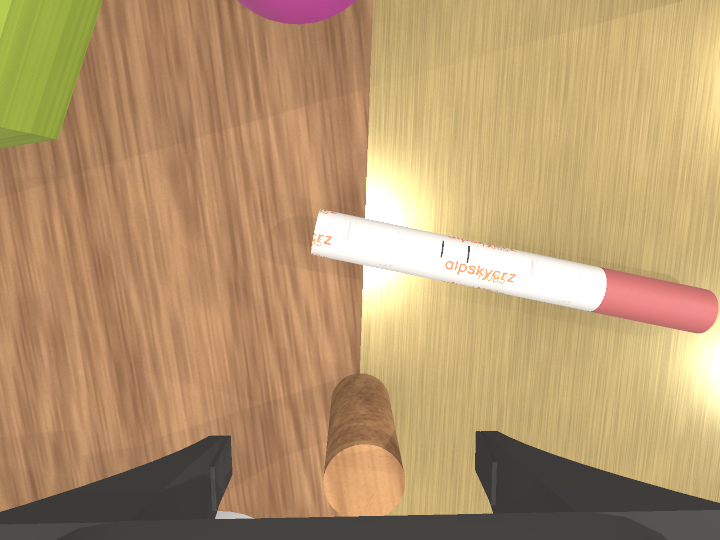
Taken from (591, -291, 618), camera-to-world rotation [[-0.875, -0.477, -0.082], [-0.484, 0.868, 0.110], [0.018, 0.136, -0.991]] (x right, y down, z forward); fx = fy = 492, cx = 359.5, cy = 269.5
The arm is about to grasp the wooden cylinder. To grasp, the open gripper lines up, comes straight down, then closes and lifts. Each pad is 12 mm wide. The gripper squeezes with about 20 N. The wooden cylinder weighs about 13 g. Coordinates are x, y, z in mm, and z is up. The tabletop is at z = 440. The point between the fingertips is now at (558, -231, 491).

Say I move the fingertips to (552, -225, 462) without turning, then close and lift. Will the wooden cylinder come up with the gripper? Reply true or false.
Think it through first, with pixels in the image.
Open fingertips: (259, 432) and (458, 429)
Their height above the table: 22 mm
Way in: clear.
The fingers overlap it by 33 mm from their tips.
Width at the pads: 21 mm
Once gripped, the pads press on it head-on.
Weight: about 13 g
Center of mass: (361, 435), 1 mm horizontally from the middle of where it's gripped
The pads can hold that.
Answer: true
